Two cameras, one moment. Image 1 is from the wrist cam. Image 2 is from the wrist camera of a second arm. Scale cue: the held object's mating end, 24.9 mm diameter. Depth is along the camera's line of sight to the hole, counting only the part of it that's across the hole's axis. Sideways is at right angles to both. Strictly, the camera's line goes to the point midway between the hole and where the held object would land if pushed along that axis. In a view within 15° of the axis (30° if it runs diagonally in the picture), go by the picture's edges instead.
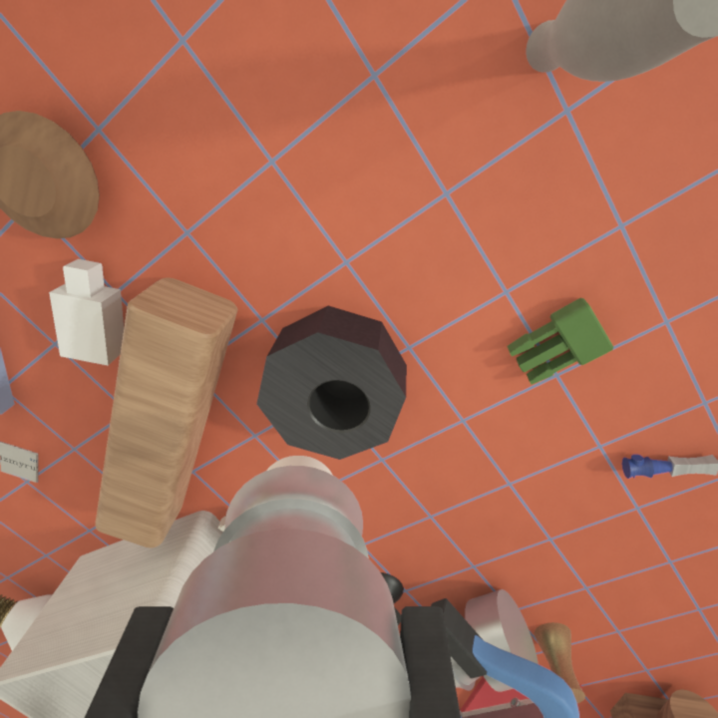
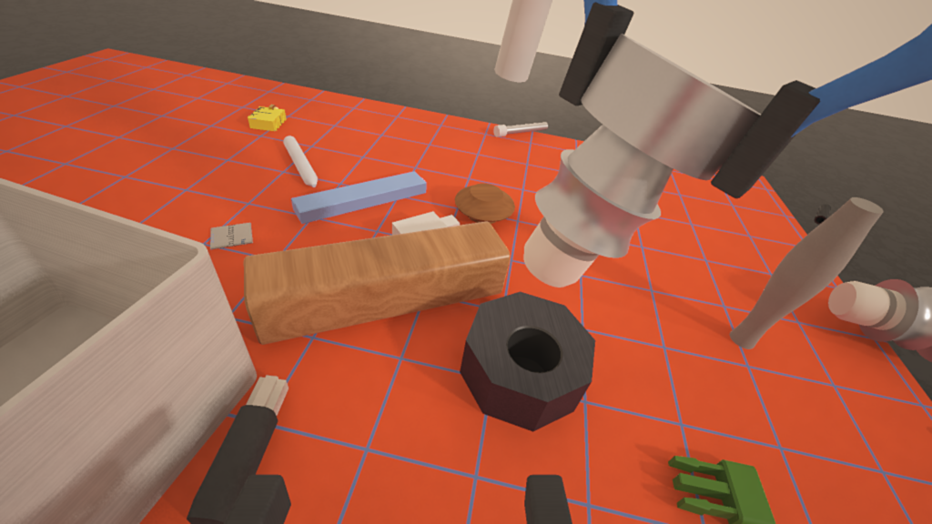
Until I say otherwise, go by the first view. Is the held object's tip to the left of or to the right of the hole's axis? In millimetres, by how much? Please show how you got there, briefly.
Tip at (298, 483), hole at (338, 407)
Gap along the axis ≈ 45.7 mm
Pushed straight in, it lands at (321, 406)
Its miss has a component of 17.1 px to the left
Scale that way ≈ 2.38 px/mm
Offset = 17.1 / 2.38 = 7.2 mm
Answer: Left, 7.2 mm
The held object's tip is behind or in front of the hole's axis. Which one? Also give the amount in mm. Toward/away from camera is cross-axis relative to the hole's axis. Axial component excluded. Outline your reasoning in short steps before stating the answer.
The first view: tip at (298, 483), hole at (338, 407)
The second view: tip at (546, 268), hole at (534, 348)
Let g be the gap along the axis, d the offset away from the first view's camera, and s the offset to the right in the first view
s ≈ -7.2 mm
In the first view it looks 28.0 mm out along the axis: 0.59 g + 0.81 d + 0.03 s = 28.0
In the second view it looks 31.2 mm out along the axis: 0.64 g - 0.62 d - 0.46 s = 31.2
Solving: g = 45.3 mm, d = 1.8 mm
Answer: Behind, 1.8 mm
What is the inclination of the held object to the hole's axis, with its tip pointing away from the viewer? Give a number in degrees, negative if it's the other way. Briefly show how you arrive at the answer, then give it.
If it were straight, the held object would be seen about 46° from end-on
It's seen about 29° from end-on
Its back end leans 46 - 29 = 17° toward the viewer, so its tip points away from the viewer
Answer: 17
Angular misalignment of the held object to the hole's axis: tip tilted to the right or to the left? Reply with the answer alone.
Left
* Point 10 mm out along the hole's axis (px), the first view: (335, 421)
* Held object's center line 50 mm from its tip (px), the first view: (289, 590)
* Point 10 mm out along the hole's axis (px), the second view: (539, 335)
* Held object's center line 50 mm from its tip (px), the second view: (625, 162)
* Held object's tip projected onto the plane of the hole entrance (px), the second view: (522, 338)
